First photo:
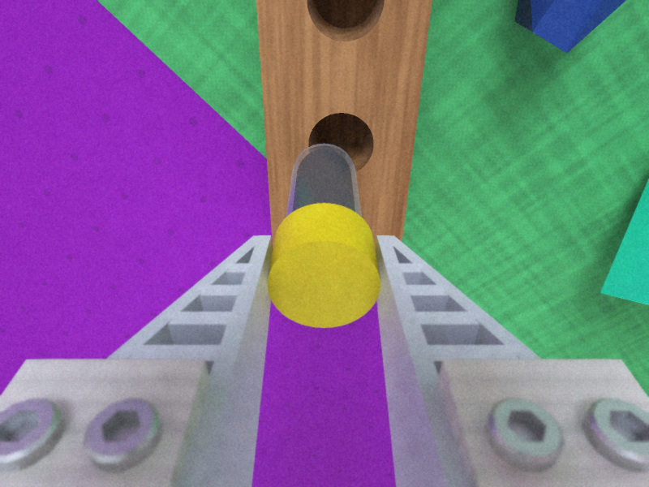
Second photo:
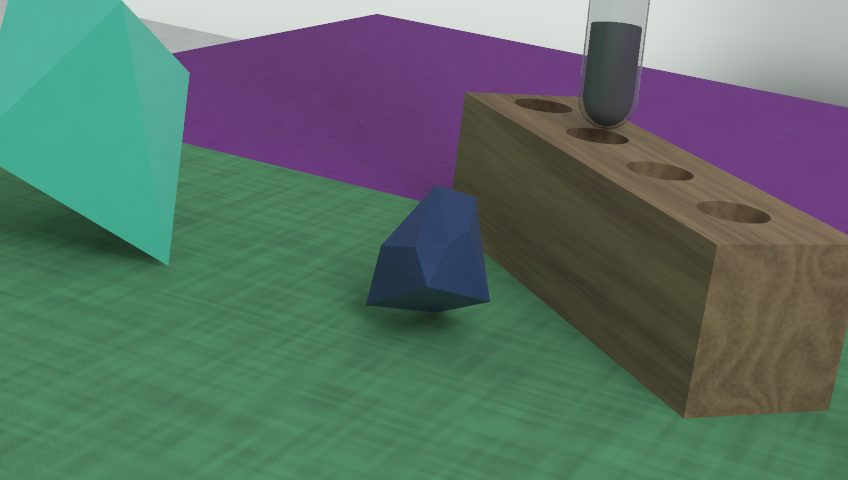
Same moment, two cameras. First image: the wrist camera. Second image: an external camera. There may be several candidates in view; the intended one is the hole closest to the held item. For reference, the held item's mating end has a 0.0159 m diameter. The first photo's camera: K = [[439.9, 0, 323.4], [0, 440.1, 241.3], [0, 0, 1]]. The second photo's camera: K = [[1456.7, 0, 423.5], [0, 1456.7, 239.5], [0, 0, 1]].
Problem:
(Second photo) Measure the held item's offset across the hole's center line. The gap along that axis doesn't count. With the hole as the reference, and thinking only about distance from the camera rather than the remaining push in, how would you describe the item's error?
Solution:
Further from the camera than the target

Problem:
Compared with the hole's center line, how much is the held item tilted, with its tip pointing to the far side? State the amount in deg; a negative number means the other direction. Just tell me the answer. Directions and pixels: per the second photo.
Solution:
0

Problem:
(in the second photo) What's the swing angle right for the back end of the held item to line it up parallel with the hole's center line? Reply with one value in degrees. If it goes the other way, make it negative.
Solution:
+3

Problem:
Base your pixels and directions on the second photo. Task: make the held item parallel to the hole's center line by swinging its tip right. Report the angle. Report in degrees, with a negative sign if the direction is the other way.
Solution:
-3
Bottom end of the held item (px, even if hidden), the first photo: (323, 162)
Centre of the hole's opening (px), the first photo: (341, 145)
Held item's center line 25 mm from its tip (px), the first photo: (323, 211)
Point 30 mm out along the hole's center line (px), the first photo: (340, 199)
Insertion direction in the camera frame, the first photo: [0.04, -0.54, 0.84]
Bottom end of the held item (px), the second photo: (604, 128)
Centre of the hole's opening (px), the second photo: (597, 135)
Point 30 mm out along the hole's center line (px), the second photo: (615, 24)
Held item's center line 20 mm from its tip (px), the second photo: (613, 54)
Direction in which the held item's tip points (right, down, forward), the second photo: [-0.08, 0.95, 0.29]
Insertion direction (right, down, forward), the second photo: [-0.12, 0.95, 0.30]
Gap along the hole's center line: 1 mm
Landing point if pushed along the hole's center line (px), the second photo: (603, 132)
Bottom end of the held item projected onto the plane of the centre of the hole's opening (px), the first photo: (324, 161)
